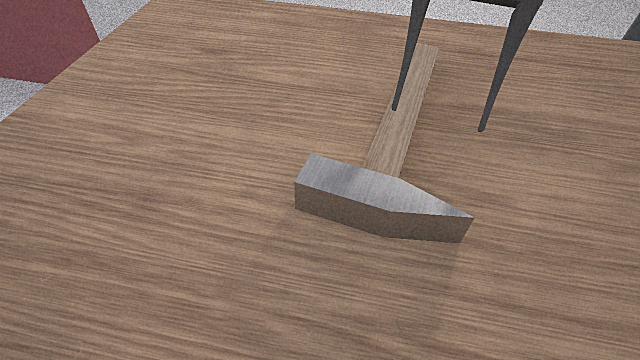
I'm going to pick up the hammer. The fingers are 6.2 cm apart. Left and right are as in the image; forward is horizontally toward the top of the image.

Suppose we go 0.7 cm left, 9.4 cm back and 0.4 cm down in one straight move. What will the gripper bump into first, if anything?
Nothing
